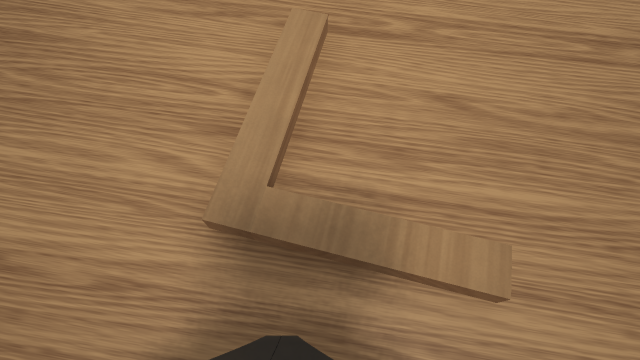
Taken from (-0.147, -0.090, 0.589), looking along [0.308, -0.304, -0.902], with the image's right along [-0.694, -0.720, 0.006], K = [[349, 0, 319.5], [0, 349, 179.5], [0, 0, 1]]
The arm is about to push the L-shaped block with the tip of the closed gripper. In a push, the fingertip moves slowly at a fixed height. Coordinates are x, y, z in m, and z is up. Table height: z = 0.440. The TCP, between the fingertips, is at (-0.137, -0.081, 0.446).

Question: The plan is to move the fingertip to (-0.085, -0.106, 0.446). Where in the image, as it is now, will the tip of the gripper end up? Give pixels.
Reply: (246, 204)

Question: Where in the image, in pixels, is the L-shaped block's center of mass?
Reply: (316, 161)

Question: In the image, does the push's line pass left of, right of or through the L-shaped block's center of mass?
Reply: Left of it

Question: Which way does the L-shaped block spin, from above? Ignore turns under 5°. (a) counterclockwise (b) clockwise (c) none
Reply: b

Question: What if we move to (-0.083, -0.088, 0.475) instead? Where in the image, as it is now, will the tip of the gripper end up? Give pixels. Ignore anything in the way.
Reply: (186, 205)

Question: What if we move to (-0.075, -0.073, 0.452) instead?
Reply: (163, 236)
